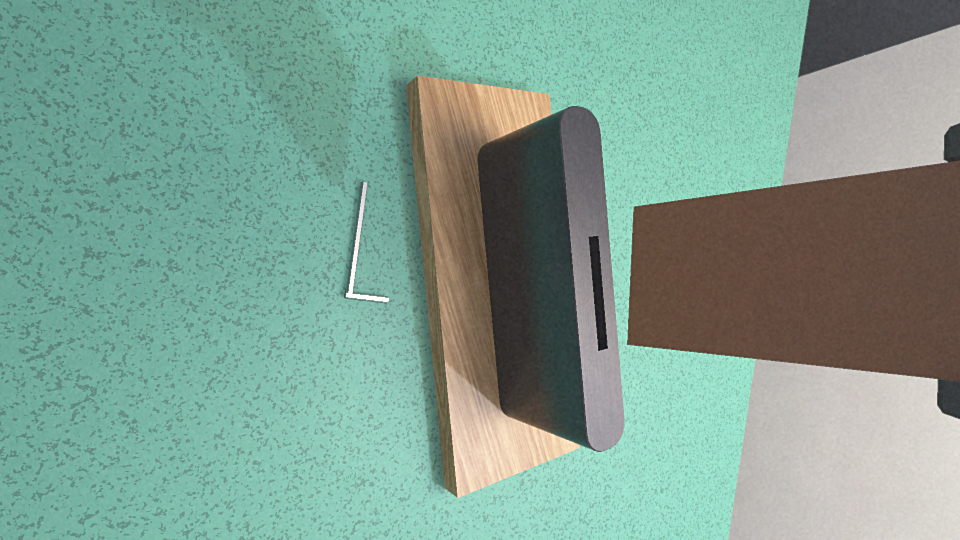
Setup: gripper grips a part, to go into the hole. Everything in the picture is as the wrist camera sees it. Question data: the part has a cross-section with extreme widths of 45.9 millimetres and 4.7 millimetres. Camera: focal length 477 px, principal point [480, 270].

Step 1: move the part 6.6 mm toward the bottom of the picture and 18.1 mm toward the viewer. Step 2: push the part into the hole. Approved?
Not yet. That move goes the wrong way. Tilt the part's tail end 7° toward the viewer, pivoting on its tip. Twist it 12° anticlockwise, as seen from its tail end. Shift the part 6.6 mm toward the bottom of the picture and 18.1 mm away from the viewer. Then slide it straight in.

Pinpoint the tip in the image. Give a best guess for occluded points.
[633, 275]

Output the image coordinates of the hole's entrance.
[598, 293]

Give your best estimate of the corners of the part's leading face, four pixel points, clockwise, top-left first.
[633, 206], [640, 209], [634, 345], [626, 344]

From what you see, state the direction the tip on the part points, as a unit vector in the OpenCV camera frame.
[-0.64, 0.02, 0.77]

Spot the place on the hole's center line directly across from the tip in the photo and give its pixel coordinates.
[667, 294]

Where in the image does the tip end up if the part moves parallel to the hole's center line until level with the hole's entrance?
[565, 276]

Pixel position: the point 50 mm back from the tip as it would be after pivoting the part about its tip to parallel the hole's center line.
[800, 272]
